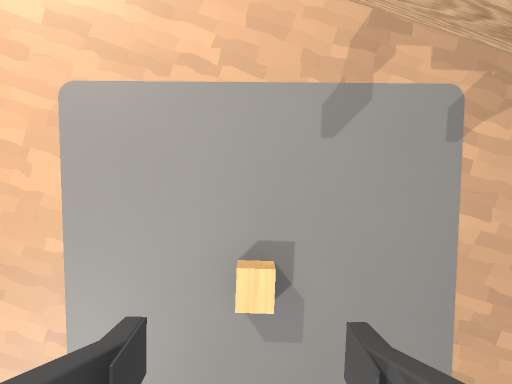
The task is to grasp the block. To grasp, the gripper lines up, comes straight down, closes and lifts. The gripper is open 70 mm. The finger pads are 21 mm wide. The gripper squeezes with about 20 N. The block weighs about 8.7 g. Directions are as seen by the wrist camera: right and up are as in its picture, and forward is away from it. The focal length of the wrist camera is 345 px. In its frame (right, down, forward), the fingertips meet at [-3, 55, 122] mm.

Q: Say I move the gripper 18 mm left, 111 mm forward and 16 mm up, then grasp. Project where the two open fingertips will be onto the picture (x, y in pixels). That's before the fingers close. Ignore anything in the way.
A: [171, 248] and [275, 250]

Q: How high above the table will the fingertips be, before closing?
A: 8 mm

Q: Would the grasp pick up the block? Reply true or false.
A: false

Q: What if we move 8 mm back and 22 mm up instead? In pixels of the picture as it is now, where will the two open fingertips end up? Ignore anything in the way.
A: [139, 289] and [351, 295]

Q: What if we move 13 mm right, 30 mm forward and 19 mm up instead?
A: [199, 271] and [357, 275]

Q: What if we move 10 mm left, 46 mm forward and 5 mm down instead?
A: [156, 313] and [301, 317]

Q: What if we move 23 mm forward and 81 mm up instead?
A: [164, 125] and [331, 131]

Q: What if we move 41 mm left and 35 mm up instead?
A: [28, 244] and [228, 249]

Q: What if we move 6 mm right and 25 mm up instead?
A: [164, 274] and [362, 280]
